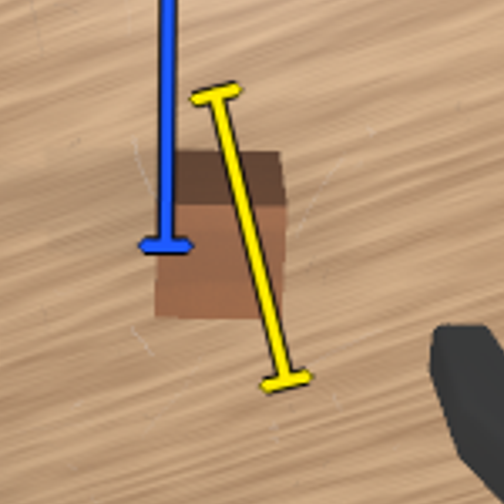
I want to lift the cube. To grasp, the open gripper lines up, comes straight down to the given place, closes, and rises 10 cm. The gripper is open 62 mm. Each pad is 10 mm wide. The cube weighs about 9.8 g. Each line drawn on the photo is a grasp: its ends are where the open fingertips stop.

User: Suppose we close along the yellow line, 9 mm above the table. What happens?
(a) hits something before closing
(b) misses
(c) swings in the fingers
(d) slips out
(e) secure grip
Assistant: e
